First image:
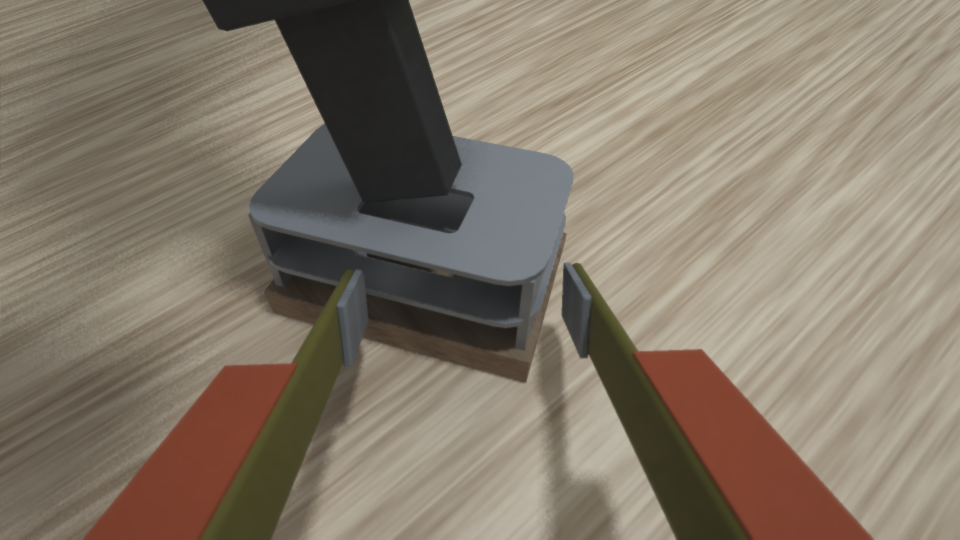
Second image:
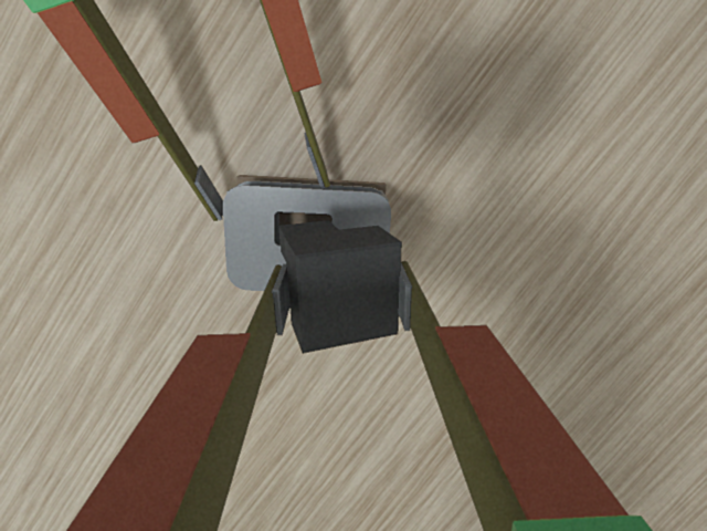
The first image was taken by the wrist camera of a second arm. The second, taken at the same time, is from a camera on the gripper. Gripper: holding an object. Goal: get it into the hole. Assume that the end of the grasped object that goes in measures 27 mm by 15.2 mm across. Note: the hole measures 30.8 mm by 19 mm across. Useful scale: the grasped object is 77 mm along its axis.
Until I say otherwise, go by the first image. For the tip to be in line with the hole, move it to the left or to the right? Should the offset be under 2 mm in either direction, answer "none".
none

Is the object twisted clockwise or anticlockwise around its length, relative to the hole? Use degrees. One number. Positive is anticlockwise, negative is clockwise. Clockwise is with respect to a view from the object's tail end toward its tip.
+4

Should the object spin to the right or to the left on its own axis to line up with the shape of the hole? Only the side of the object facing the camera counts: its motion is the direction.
left

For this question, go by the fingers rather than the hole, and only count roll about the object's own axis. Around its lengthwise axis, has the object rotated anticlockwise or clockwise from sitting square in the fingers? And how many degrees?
0°

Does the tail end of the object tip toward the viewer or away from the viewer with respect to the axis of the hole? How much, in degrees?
8° away

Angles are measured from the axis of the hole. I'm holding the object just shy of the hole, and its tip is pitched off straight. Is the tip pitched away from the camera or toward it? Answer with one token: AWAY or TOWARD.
TOWARD

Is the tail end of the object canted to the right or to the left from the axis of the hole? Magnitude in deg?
15° left

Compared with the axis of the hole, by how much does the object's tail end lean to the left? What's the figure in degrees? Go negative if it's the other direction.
+15

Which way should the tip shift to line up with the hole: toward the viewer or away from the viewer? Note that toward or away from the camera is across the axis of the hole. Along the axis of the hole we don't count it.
toward

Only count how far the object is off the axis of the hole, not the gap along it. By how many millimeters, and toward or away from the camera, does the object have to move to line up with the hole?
2.6 mm toward the camera.
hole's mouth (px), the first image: (416,202)
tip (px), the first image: (413,186)
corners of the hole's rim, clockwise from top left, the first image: (381,173), (476,193), (455,235), (353,211)
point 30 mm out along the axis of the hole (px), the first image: (407,109)
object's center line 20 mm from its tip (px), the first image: (388,123)
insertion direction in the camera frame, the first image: [-0.02, 0.68, 0.73]
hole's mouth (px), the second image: (303,230)
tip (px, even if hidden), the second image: (305,236)
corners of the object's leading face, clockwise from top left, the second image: (280,226), (327,221), (328,245), (282,251)
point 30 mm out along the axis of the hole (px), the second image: (297,246)
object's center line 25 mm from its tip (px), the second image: (316,251)
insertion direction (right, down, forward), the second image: [-0.04, -0.34, 0.94]
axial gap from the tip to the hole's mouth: 0.0040 m
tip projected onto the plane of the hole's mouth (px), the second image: (305,234)
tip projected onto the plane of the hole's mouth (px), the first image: (414,197)
